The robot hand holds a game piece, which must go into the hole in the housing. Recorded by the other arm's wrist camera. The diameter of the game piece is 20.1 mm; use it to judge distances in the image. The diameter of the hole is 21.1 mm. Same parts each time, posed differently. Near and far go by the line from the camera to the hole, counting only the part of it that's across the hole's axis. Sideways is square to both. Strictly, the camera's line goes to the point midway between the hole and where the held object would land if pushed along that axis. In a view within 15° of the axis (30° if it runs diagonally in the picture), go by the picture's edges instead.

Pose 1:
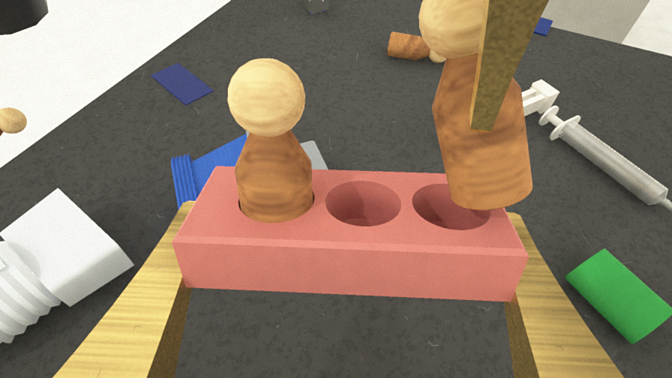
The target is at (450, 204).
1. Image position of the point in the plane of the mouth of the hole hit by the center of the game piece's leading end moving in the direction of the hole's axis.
(484, 209)

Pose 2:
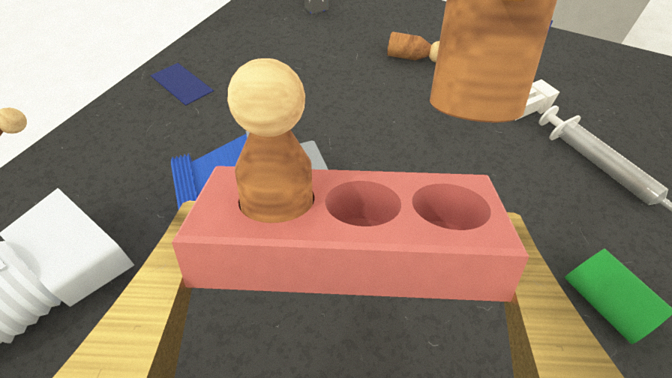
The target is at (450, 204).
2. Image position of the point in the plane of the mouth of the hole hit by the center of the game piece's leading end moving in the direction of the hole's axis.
(451, 213)
